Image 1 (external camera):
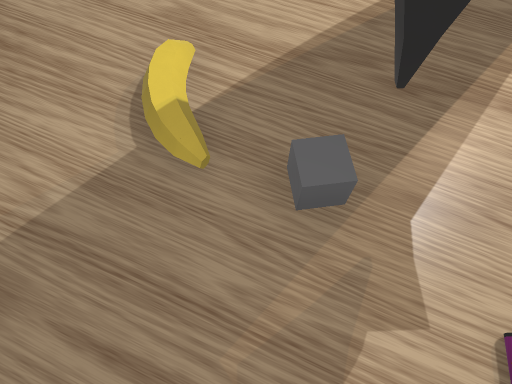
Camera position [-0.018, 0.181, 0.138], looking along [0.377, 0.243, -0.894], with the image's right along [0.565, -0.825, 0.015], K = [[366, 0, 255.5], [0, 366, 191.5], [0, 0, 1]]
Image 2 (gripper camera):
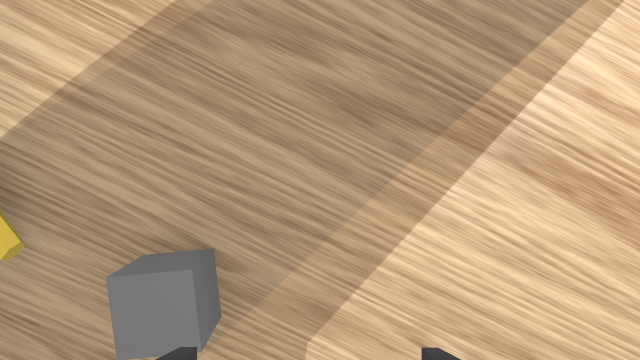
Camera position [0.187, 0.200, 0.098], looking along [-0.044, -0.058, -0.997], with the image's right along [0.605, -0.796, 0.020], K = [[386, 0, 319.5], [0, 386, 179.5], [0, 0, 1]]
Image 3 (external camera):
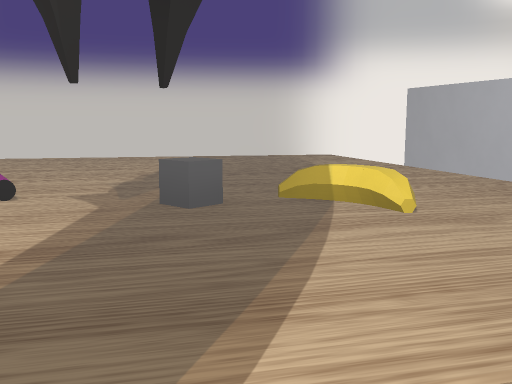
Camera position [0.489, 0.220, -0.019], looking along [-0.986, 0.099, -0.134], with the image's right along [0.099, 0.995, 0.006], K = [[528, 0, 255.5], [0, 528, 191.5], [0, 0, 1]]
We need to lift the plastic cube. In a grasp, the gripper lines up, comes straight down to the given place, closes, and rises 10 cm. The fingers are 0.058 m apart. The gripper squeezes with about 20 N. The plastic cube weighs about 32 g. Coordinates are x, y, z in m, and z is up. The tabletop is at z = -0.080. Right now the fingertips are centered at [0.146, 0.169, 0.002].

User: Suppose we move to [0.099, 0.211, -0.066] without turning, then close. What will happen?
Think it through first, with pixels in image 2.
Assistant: Open fingertips: [100, 298] and [235, 298]
Their height above the table: 0.014 m
Way in: clear.
The fingers overlap it by 0.019 m from their tips.
Width at the pads: 0.033 m
Once gripped, the pads press on it about 5° from head-on.
Weight: about 32 g
Center of mass: [169, 299], 0.001 m horizontally from the middle of where it's gripped
The pads can hold that.
Answer: It's held firmly, and lifts cleanly.
